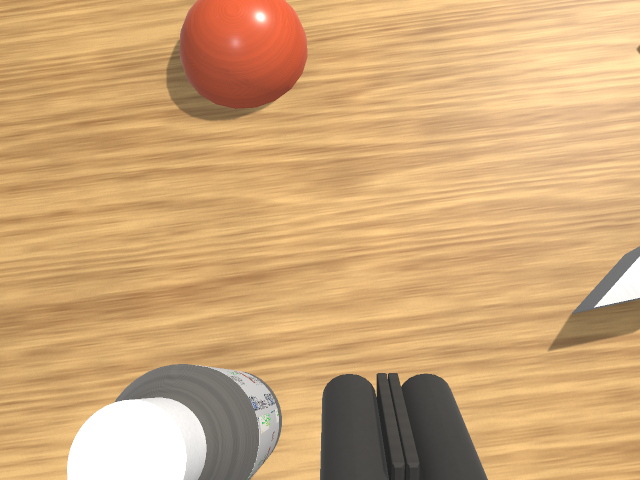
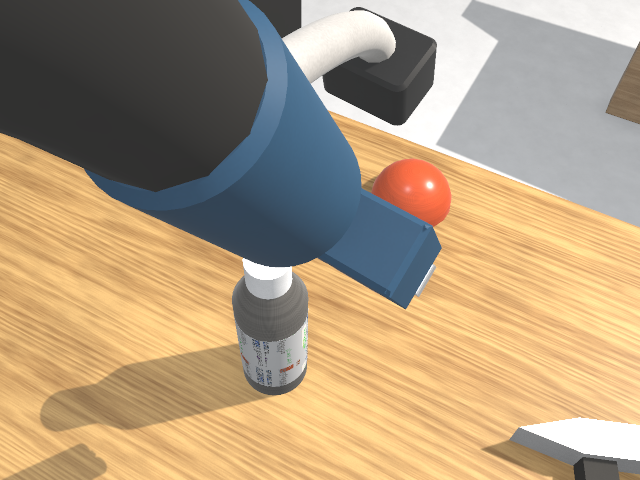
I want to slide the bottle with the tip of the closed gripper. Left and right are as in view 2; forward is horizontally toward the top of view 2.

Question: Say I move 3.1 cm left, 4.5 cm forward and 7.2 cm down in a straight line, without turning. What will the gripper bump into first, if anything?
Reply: The bottle
